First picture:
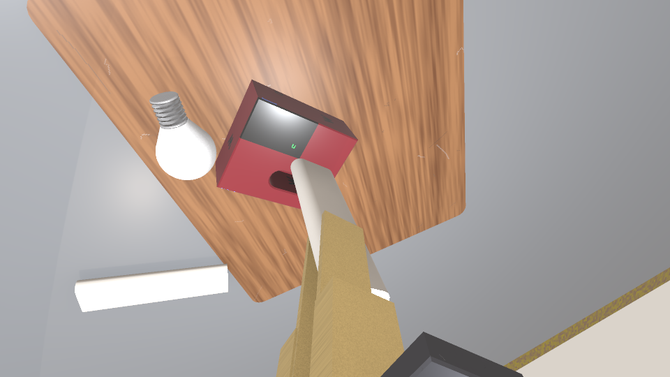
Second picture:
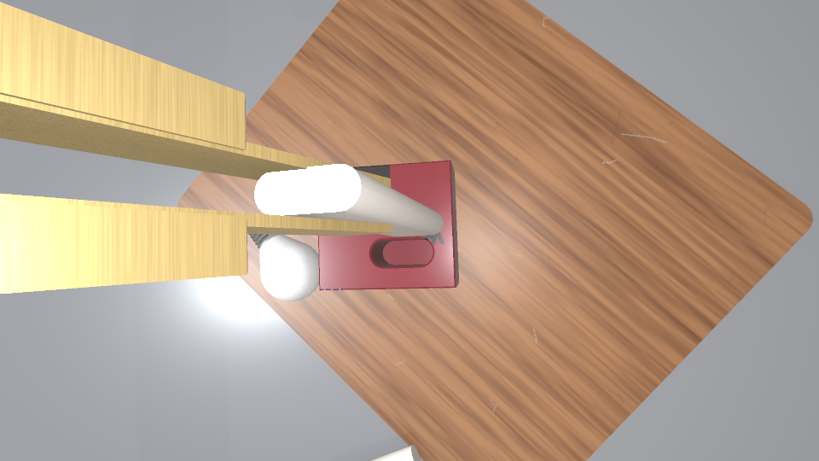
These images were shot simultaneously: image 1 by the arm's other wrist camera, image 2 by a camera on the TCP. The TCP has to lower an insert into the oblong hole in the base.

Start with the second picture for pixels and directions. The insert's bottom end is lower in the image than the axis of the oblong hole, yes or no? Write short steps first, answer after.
Tip at (413, 223), oblong hole at (401, 252)
Gap along the axis ≈ 1.8 mm
Pushed straight in, it lands at (414, 224)
Its miss has a component of 28.4 px toward the top of the picture
Scale that way ≈ 1.84 px/mm
Offset = 28.4 / 1.84 = 15.4 mm
=> No
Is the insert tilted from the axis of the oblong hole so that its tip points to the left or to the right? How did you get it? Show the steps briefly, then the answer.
Tip at (413, 223)
50 mm back along its center line: (383, 214)
If it were straight, that would be at (395, 216)
The difference has a component of 11.7 px to the left
At about 2.32 px/mm, that's 11.7 / 2.32 = 5.0 mm
Its tail end leans asin(5.0 / 50) = 6° that way, so its tip points to the right
=> Right
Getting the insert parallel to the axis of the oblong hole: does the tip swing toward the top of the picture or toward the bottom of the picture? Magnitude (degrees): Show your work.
Tip at (413, 223)
50 mm back along its center line: (383, 214)
If it were straight, that would be at (395, 216)
The difference has a component of 2.3 px toward the top of the picture
At about 2.37 px/mm, that's 2.3 / 2.37 = 1.0 mm
Its tail end leans asin(1.0 / 50) = 1° that way, so its tip points toward the bottom of the picture
=> 1° up
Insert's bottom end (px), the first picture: (311, 171)
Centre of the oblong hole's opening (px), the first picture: (292, 183)
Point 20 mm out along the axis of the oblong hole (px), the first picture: (298, 200)
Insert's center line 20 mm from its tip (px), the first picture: (317, 185)
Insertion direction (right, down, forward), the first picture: [-0.30, -0.56, 0.77]
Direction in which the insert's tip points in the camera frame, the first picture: [-0.23, -0.52, 0.82]
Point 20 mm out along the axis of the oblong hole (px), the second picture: (393, 252)
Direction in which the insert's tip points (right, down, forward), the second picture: [0.27, 0.06, 0.96]
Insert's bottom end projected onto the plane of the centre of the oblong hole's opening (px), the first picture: (311, 170)
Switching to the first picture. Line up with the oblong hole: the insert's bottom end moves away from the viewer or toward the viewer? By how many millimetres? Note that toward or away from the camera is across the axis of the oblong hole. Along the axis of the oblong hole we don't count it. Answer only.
4.8 mm away
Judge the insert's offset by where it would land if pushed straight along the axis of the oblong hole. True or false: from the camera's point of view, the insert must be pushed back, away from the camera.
True
